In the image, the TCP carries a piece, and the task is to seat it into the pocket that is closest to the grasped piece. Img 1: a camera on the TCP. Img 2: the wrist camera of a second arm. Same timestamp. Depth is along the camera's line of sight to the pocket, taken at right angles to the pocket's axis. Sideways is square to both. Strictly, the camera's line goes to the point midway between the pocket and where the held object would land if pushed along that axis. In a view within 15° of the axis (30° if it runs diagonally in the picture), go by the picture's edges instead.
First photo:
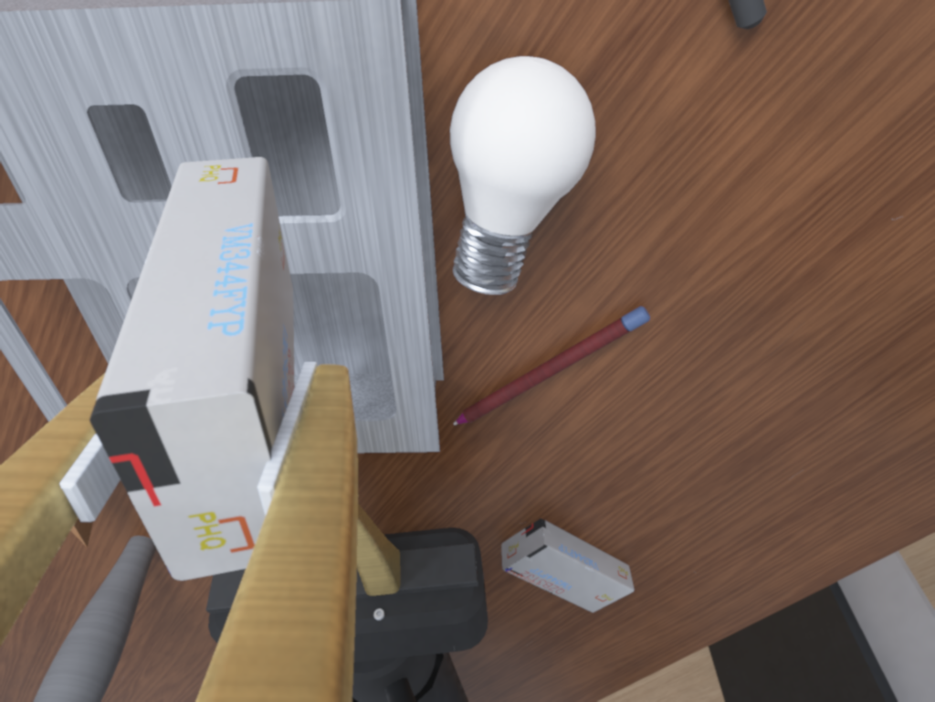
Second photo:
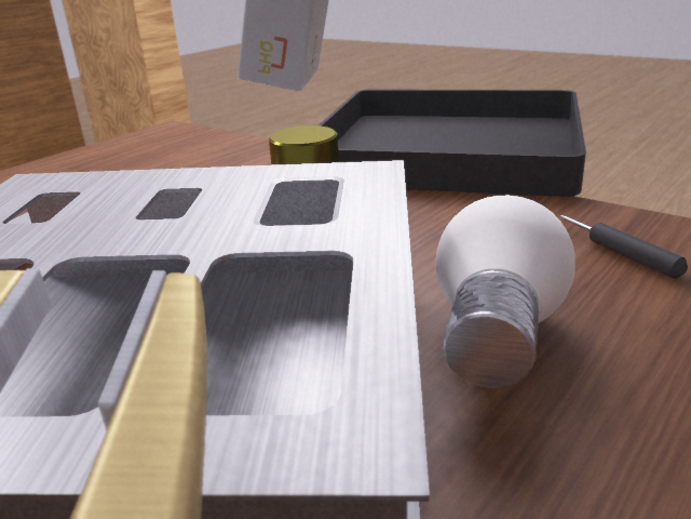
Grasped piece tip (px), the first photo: [240, 234]
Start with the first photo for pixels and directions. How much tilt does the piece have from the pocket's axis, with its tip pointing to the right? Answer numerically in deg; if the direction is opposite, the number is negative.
-10
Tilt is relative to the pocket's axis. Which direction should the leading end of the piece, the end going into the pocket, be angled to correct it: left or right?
right
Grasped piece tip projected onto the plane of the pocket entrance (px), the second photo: [293, 202]
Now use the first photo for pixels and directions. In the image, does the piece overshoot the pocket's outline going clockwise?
Yes.
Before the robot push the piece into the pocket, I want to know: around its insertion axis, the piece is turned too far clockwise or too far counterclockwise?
Too far clockwise
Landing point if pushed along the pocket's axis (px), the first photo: [284, 163]
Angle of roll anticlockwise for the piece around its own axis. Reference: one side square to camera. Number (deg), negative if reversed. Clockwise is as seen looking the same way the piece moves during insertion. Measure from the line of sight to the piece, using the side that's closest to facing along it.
18
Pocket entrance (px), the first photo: [290, 151]
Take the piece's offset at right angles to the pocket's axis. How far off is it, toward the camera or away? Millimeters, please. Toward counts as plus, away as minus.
-4.3 mm
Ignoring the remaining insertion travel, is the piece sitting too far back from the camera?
Yes.
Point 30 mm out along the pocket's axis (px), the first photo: [262, 196]
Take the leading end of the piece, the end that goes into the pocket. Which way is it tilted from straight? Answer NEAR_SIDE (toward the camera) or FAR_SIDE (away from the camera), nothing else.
FAR_SIDE
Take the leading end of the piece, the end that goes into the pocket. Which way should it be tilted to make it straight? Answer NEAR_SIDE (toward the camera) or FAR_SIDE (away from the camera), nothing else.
NEAR_SIDE
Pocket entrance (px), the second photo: [301, 198]
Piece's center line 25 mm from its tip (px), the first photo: [234, 289]
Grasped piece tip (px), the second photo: [280, 73]
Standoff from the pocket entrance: 43.6 mm
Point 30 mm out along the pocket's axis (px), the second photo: [293, 113]
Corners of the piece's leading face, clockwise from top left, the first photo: [177, 162], [266, 156], [294, 294], [218, 302]
